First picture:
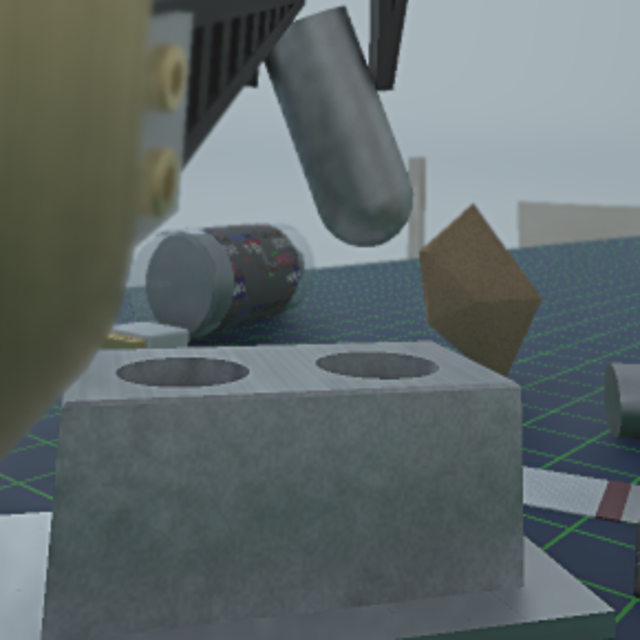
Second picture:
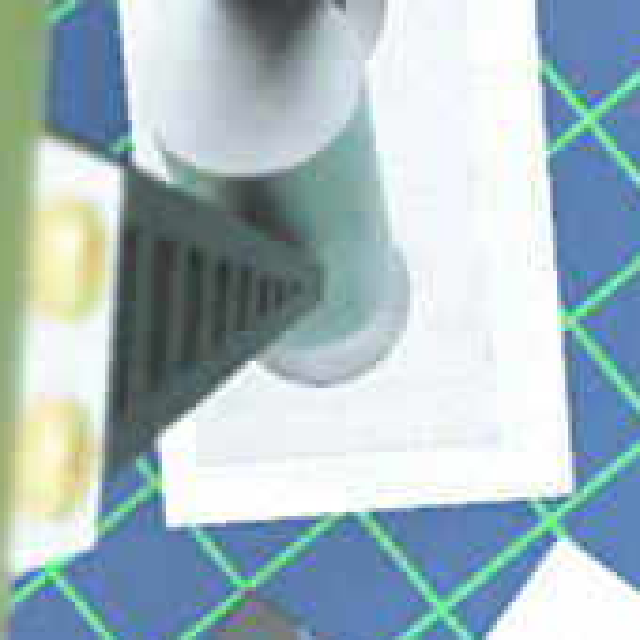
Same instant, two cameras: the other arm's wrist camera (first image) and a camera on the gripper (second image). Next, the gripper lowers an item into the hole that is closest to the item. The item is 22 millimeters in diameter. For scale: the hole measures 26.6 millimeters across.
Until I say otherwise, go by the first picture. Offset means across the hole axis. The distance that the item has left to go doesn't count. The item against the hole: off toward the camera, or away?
away

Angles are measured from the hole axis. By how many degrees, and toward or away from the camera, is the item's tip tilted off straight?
8 degrees, away from the camera.

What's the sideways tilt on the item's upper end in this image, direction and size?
Left, 22°

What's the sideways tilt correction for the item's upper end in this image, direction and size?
Right, 22°
